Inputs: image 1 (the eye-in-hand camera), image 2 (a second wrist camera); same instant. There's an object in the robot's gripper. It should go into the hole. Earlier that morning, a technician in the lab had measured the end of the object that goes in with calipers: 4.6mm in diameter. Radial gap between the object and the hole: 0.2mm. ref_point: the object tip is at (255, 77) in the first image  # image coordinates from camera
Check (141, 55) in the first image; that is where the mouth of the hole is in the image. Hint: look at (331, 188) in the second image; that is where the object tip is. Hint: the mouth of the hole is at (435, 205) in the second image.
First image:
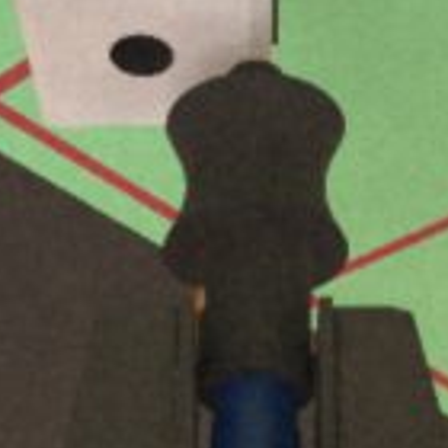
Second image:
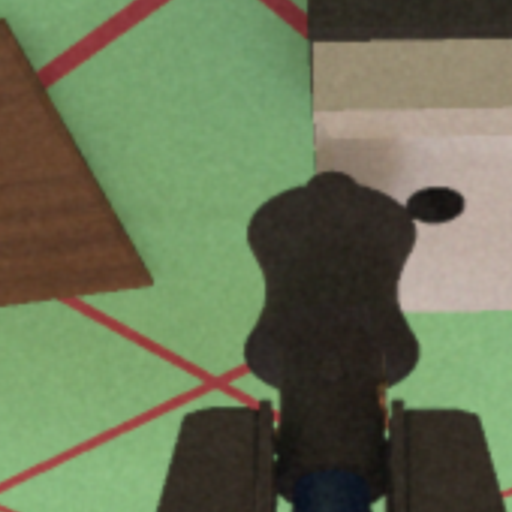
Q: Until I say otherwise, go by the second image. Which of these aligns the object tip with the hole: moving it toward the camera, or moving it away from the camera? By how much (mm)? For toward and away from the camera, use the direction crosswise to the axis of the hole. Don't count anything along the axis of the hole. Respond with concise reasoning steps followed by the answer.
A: The second image: leading end at (331, 188), hole at (435, 205)
The first image: leading end at (255, 77), hole at (141, 55)
Let g be the gap along the axis, d the offset away from the second image's camera, and s the offset to the right in the second image
s ≈ -8.5 mm
In the second image it looks -1.8 mm out along the axis: 0.79 g + 0.62 d + 0.03 s = -1.8
In the first image it looks 1.1 mm out along the axis: 0.77 g - 0.63 d + 0.09 s = 1.1
Solving: g = 0.2 mm, d = -2.7 mm
So: Away, 2.7 mm
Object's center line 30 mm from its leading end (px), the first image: (255, 427)
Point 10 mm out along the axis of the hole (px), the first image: (137, 165)
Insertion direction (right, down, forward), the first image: [0.00, -0.90, 0.43]
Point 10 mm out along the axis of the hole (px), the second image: (439, 306)
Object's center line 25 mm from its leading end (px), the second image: (331, 458)
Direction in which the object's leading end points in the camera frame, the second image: [0.00, -0.90, 0.43]
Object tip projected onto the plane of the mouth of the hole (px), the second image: (331, 186)
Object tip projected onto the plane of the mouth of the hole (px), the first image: (255, 76)
